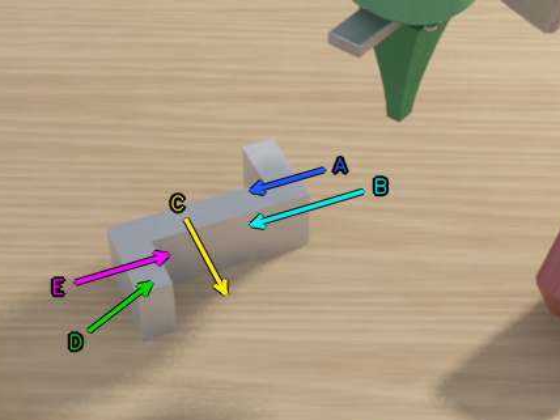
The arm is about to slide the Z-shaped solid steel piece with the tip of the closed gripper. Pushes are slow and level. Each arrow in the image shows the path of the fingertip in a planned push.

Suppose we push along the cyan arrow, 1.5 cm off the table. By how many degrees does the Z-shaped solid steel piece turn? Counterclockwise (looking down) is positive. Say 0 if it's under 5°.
0
